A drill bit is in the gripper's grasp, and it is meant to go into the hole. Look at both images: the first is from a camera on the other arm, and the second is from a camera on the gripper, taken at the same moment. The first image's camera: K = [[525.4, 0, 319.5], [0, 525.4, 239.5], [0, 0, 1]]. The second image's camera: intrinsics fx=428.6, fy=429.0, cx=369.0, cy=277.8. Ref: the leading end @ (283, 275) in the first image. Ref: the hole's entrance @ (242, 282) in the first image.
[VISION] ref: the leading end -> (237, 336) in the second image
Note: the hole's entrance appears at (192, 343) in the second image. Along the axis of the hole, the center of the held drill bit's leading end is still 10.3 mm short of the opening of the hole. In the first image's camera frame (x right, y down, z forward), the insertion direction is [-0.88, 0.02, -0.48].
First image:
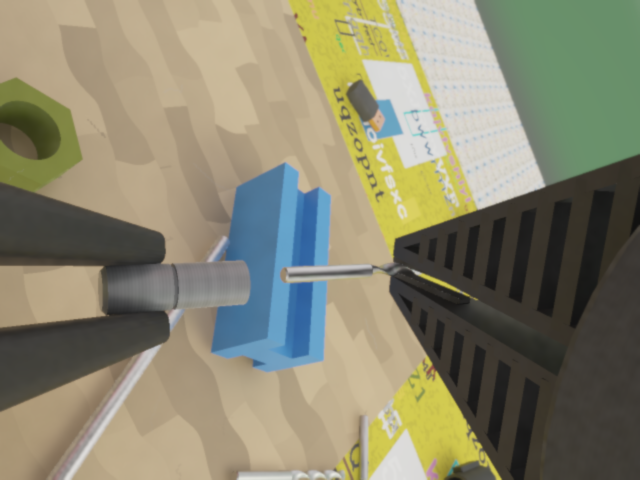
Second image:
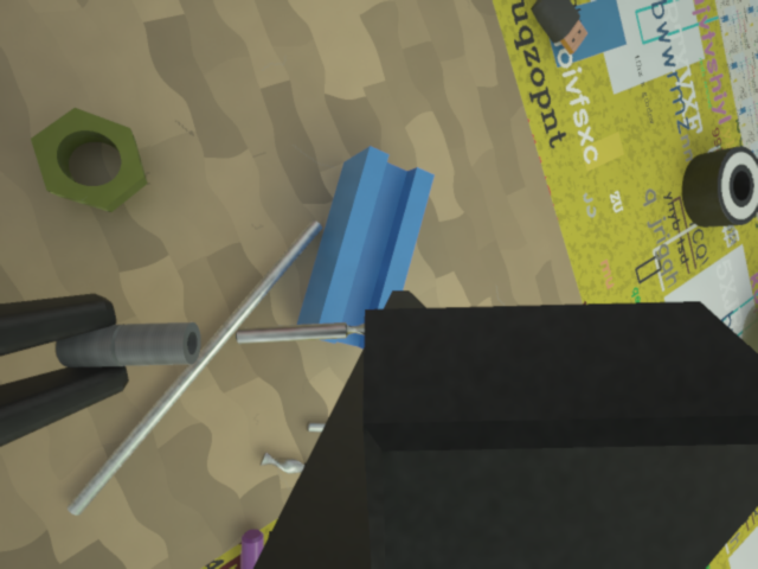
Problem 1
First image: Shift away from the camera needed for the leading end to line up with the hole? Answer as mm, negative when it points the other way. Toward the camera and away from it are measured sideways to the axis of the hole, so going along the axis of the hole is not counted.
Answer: -1
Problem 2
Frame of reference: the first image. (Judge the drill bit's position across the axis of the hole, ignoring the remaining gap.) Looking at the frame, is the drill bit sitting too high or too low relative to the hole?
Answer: Too high
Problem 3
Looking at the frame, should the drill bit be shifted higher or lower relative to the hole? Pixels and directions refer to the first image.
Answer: Lower
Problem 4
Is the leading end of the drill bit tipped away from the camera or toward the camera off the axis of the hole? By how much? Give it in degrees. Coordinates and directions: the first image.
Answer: toward, 4 degrees
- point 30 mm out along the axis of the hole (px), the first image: (356, 275)
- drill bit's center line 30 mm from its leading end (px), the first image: (382, 270)
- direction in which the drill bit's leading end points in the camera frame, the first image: [-0.84, 0.01, -0.55]
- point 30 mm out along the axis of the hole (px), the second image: (321, 339)
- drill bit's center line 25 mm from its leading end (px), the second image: (345, 330)
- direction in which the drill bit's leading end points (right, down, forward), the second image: [-1.00, 0.05, -0.06]
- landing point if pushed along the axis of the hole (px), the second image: (193, 337)
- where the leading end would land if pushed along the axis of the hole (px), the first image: (240, 277)
